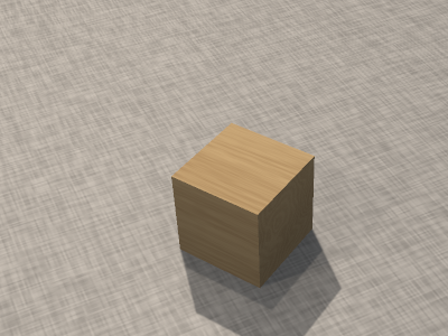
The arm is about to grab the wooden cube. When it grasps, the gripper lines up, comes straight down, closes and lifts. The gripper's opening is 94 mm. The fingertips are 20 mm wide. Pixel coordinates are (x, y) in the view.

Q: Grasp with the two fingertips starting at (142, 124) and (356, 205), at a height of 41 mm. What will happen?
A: The fingers miss it, and close on air.
